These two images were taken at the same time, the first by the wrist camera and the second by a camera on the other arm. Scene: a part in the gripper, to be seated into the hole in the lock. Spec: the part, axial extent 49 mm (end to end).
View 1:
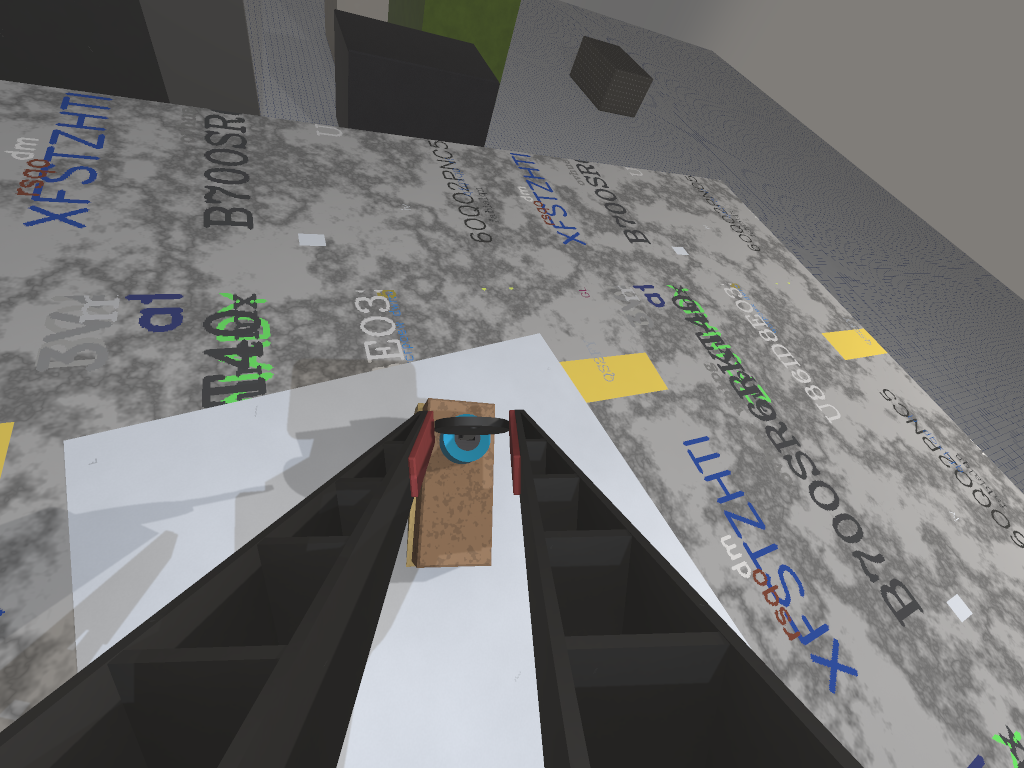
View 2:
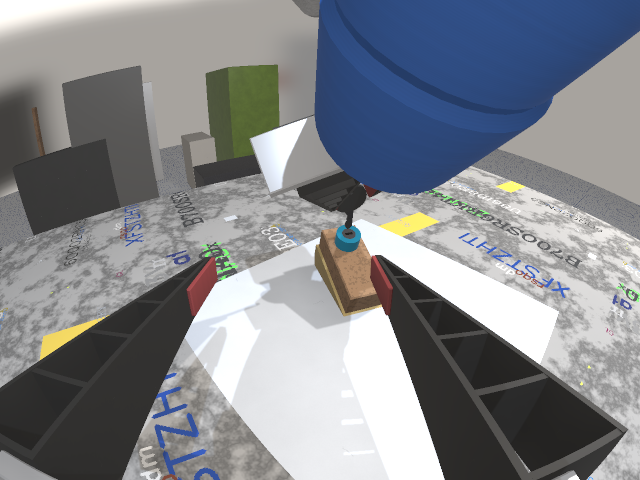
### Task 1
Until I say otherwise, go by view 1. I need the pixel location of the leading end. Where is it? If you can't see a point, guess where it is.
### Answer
[464, 437]
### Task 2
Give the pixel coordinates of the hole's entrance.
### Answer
[467, 437]
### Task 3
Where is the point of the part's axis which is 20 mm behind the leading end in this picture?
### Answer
[468, 432]
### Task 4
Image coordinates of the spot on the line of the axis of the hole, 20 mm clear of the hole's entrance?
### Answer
[477, 430]
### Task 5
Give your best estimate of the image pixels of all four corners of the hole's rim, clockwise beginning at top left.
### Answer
[460, 434], [474, 435], [474, 440], [460, 439]
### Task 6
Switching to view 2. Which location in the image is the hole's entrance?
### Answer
[348, 233]
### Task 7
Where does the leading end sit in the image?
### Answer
[347, 227]
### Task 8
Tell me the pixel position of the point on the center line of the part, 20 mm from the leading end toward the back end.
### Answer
[349, 212]
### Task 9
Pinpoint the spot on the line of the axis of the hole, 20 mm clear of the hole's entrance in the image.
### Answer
[352, 217]
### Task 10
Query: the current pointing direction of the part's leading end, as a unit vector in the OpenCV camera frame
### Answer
[0.02, 0.60, 0.80]
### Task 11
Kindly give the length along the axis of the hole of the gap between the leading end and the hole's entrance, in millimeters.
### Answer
10.2
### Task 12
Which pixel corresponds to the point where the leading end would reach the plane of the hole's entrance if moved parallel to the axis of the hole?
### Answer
[345, 235]
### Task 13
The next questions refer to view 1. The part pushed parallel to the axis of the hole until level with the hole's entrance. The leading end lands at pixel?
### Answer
[459, 440]
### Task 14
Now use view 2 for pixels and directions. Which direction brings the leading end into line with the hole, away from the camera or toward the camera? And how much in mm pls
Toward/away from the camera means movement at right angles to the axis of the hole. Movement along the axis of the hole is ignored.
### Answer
3.3 mm away
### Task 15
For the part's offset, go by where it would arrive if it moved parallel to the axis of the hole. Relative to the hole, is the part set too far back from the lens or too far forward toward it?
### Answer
Too far forward toward the lens, 3.3 mm.
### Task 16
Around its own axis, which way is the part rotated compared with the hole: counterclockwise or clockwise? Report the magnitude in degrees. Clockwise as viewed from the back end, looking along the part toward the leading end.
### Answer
2 degrees counterclockwise
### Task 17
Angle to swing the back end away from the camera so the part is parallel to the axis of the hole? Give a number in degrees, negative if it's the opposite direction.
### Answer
6
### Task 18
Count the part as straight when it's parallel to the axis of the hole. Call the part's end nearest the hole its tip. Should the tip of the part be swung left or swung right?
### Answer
It should be swung left.
